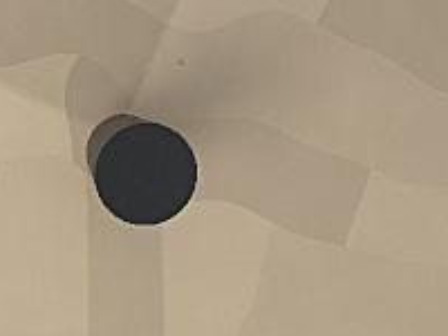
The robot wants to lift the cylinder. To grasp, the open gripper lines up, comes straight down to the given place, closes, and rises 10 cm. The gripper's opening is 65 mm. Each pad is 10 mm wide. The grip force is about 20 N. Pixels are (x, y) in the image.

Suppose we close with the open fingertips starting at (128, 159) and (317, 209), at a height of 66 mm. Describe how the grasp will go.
A finger hits the cylinder on the way in.
